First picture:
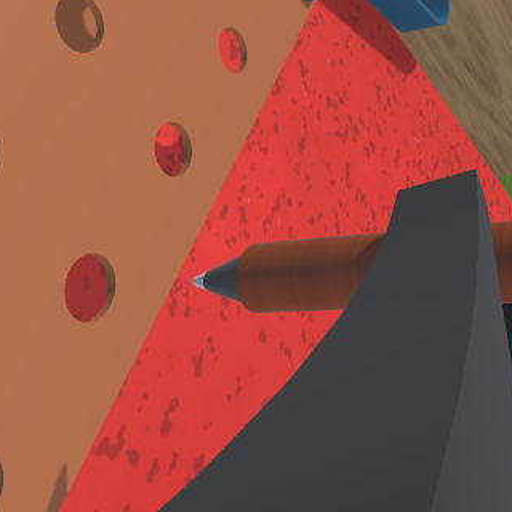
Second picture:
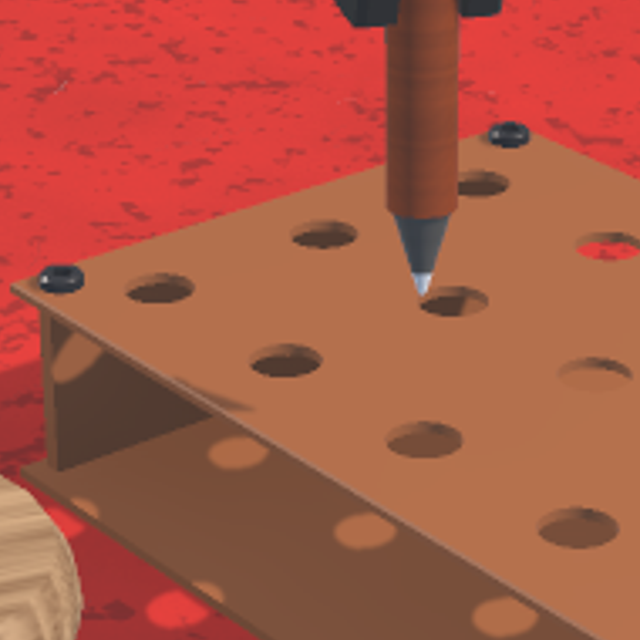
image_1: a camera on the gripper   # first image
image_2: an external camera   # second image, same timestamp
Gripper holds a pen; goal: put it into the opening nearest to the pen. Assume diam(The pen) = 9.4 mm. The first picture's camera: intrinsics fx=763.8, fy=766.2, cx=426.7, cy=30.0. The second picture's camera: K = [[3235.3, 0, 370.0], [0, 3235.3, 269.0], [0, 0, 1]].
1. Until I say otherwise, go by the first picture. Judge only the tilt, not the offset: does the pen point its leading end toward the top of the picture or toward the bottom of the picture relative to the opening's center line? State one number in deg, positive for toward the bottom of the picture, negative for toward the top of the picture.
-1

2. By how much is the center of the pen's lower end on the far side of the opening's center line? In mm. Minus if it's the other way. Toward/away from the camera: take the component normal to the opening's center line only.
-1

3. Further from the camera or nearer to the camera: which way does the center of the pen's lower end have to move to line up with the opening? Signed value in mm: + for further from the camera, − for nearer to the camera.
+1
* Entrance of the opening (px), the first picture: (91, 287)
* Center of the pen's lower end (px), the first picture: (194, 281)
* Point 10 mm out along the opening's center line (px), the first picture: (141, 282)
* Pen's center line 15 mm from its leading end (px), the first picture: (276, 276)
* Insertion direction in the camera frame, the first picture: [-0.92, 0.19, 0.34]
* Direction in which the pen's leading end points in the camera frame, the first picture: [-0.89, 0.19, 0.43]
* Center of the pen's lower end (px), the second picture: (422, 293)
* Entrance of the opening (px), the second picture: (424, 440)
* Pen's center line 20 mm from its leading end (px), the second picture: (421, 146)
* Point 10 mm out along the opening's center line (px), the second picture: (424, 372)
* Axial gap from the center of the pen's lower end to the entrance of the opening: 21 mm
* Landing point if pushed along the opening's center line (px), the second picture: (421, 435)
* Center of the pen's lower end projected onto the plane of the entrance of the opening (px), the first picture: (85, 291)

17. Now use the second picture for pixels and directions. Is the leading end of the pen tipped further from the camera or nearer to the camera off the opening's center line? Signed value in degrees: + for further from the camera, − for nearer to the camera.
-5

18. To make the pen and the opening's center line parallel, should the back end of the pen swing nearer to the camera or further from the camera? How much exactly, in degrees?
5° nearer
